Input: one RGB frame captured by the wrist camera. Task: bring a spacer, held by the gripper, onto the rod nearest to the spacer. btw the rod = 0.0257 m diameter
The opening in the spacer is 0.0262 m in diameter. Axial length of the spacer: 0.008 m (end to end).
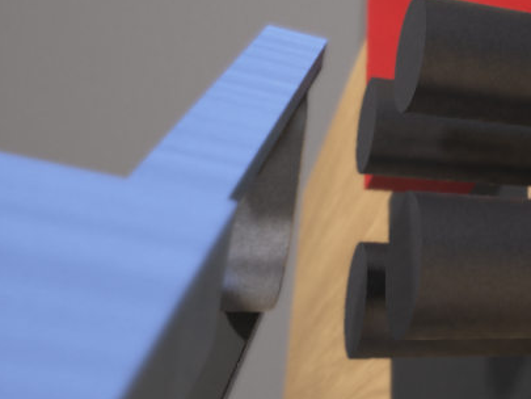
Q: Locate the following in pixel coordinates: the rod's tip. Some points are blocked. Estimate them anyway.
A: [402, 262]
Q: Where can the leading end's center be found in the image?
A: [288, 185]
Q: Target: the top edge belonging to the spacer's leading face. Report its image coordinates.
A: [303, 72]
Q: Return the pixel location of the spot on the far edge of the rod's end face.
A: [386, 259]
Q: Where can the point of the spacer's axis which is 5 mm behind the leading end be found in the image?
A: [255, 183]
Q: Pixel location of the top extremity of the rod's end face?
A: [408, 190]
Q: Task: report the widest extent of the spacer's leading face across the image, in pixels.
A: 242 px
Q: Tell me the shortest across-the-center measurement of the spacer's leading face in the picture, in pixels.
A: 20 px
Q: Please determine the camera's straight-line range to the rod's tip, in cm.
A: 13.0 cm
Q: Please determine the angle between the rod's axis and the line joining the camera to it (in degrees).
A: 76.0°
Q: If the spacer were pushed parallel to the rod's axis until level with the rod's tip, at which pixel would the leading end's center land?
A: [419, 194]
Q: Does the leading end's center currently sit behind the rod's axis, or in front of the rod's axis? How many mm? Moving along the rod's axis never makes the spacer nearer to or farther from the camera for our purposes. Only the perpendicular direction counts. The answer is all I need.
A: in front, 8.4 mm
